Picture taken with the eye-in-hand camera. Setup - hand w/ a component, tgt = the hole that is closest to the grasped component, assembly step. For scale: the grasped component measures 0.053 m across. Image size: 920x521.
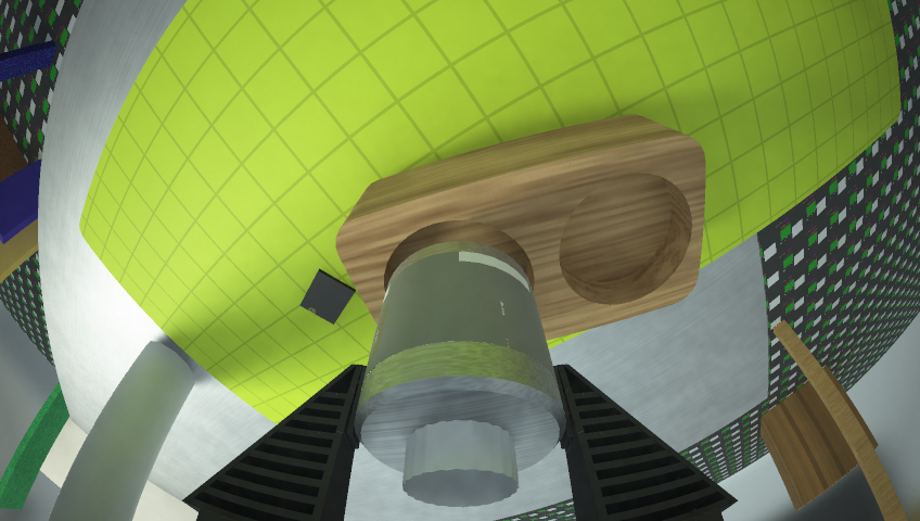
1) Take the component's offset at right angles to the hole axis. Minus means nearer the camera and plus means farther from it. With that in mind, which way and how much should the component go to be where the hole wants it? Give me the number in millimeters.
+2.0 mm
